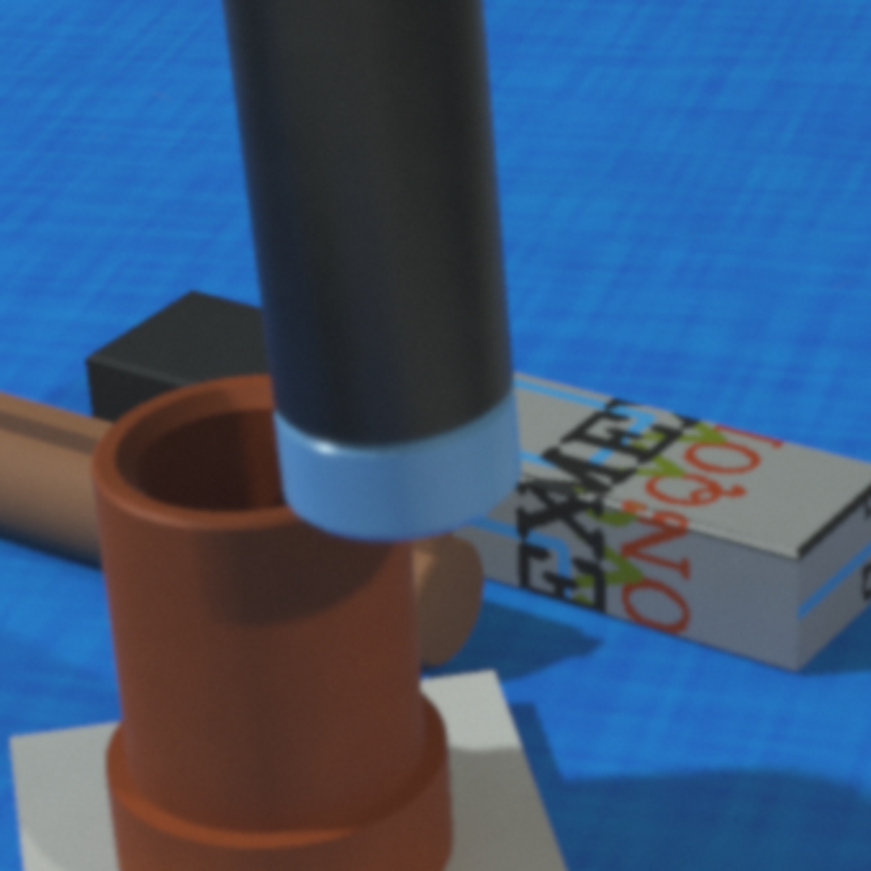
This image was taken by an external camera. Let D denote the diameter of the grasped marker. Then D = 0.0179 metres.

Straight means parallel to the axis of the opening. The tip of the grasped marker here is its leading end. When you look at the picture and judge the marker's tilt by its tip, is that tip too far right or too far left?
The tip is too far right.
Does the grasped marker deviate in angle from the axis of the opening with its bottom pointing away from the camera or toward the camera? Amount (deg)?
0°
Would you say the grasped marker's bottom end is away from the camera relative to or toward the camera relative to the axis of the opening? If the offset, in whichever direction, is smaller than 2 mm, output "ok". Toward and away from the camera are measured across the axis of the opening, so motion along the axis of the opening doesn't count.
Toward
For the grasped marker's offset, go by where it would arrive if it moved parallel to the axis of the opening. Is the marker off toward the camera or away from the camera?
toward the camera
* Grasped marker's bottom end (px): x=403, y=488
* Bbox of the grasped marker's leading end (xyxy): [299, 437, 508, 540]
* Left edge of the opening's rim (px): x=133, y=455
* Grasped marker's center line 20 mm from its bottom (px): x=377, y=245
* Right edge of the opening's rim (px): x=361, y=436
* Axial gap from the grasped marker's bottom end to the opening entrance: 3.4 mm
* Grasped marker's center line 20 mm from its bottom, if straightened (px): x=388, y=245
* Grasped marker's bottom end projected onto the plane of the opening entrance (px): x=405, y=526
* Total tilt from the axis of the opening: 2°
